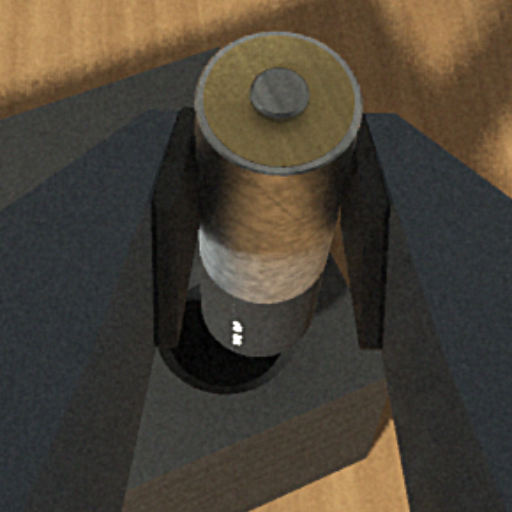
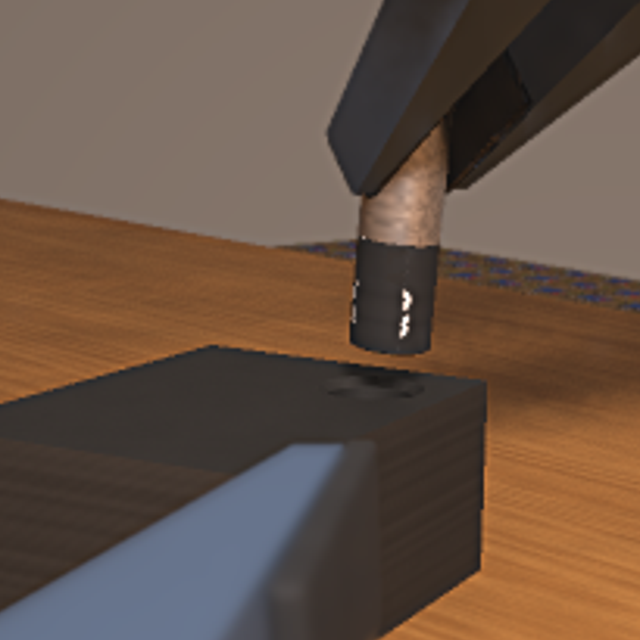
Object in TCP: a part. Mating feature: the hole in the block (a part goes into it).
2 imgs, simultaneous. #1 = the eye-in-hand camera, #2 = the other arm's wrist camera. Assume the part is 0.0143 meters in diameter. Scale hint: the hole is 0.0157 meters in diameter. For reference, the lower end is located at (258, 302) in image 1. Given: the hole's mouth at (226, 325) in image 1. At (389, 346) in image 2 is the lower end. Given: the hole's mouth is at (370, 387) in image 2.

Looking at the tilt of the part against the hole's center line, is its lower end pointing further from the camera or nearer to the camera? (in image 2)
further
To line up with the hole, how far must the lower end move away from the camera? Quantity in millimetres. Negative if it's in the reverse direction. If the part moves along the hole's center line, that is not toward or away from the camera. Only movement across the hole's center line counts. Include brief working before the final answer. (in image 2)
Image 2: lower end at (389, 346), hole at (370, 387)
Image 1: lower end at (258, 302), hole at (226, 325)
Let g be the gap along the axis, d the offset away from image 2's camera, and s the offset to the right in image 2
s ≈ 3.1 mm
In image 2 it looks 7.4 mm out along the axis: 0.98 g + 0.21 d = 7.4
In image 1 it looks 4.0 mm across the axis (right is positive): 0.66 d + 0.75 s = 4.0
Solving: g = 7.0 mm, d = 2.5 mm
Answer: -2.5
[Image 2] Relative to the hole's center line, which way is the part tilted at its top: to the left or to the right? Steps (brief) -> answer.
Lower end at (389, 346)
30 mm back along its center line: (404, 175)
If it were straight, that would be at (392, 173)
The difference has a component of 12.1 px to the right
At about 5.9 px/mm, that's 12.1 / 5.9 = 2.1 mm
Its top leans asin(2.1 / 30) = 4° that way, so its lower end points to the left
Answer: right
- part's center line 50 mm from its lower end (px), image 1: (279, 98)
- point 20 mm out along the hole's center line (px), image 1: (224, 255)
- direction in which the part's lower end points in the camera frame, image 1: [-0.05, 0.46, 0.89]
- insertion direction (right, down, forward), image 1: [-0.03, 0.53, 0.85]
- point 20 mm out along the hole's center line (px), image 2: (372, 274)
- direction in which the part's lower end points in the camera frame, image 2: [-0.13, 0.93, 0.33]
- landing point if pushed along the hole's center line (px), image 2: (388, 385)
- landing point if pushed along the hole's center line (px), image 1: (257, 325)
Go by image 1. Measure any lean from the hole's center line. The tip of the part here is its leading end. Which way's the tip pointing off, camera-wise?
Away from the camera.
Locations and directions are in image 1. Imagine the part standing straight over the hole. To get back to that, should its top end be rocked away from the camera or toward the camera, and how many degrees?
Away from the camera, 5 degrees.
